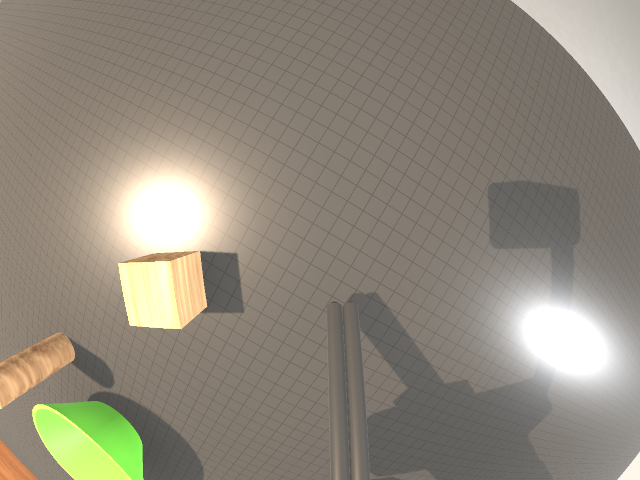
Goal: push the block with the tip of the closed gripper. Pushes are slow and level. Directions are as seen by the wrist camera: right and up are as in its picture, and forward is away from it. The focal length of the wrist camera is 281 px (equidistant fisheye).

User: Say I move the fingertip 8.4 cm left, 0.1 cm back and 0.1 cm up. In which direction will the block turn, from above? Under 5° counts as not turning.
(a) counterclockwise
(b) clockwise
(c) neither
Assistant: b
